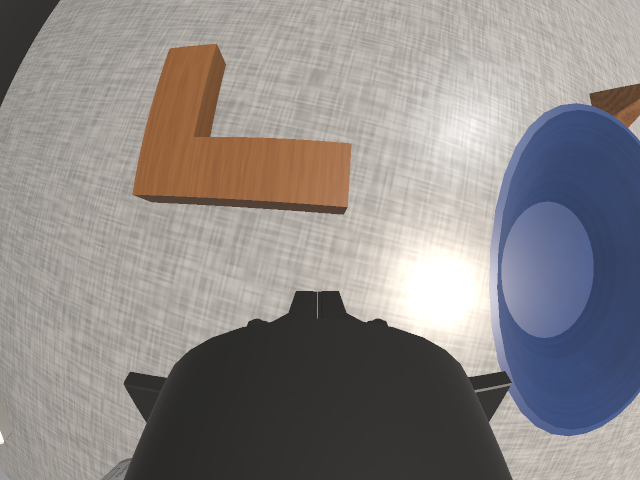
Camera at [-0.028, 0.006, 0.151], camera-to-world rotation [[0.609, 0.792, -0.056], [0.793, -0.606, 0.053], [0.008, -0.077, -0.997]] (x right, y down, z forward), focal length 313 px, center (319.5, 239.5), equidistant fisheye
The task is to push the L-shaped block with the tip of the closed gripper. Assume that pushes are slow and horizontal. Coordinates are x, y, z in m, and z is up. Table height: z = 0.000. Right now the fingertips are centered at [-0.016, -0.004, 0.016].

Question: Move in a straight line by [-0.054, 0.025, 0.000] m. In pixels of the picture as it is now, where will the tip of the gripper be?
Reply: [288, 169]

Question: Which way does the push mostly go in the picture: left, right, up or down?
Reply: up

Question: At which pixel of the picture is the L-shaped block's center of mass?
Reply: [218, 143]

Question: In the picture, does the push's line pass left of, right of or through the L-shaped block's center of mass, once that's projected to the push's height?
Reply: Right of it

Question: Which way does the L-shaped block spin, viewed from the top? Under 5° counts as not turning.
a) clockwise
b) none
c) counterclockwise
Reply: c

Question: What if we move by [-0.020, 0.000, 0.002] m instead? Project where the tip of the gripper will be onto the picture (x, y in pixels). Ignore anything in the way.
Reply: [289, 264]

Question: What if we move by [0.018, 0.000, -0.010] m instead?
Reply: [340, 327]
